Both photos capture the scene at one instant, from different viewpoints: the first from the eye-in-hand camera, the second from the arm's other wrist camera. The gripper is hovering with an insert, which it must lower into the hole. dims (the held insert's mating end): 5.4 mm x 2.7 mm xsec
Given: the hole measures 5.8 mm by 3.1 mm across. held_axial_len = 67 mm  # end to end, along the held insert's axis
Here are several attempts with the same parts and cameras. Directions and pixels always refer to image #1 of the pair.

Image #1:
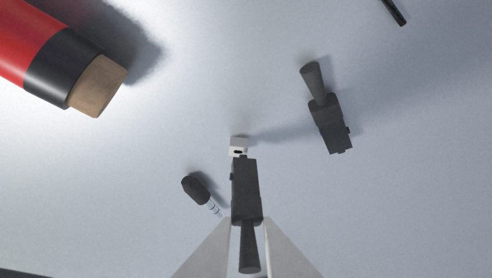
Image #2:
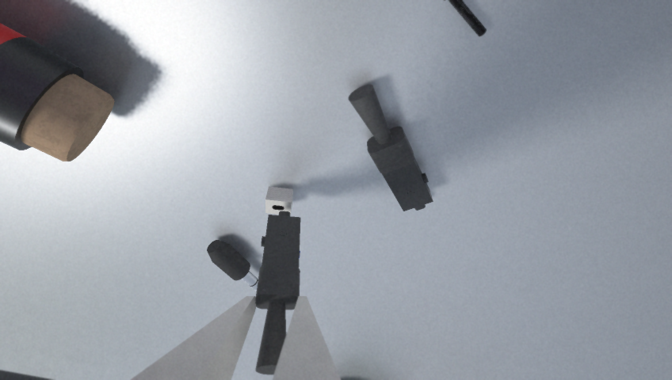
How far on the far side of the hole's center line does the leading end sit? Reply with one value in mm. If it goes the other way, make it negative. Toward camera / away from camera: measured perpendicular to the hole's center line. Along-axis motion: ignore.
0
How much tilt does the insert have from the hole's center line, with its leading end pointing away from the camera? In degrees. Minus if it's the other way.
-0.8
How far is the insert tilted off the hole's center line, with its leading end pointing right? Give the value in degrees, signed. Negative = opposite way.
-4.1
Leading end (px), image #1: (243, 155)
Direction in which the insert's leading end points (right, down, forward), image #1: [-0.06, -0.69, 0.72]

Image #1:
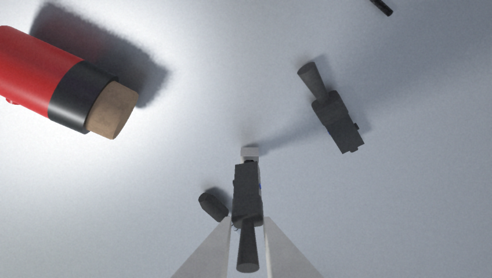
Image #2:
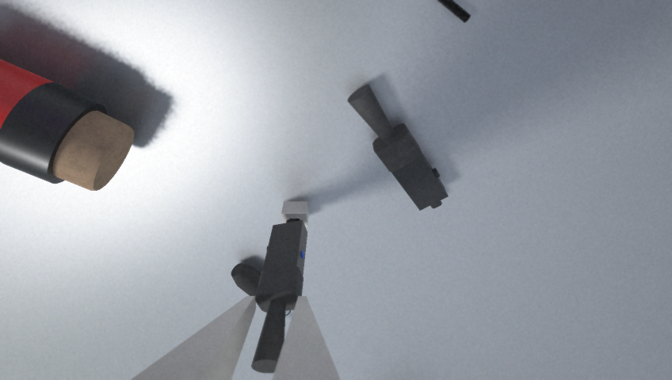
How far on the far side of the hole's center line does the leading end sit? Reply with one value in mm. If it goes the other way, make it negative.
0
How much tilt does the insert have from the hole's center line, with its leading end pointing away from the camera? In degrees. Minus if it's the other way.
0.0
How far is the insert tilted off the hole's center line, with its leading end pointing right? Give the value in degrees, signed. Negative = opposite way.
0.0
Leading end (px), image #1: (247, 161)
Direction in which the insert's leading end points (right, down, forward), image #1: [0.00, -0.60, 0.80]
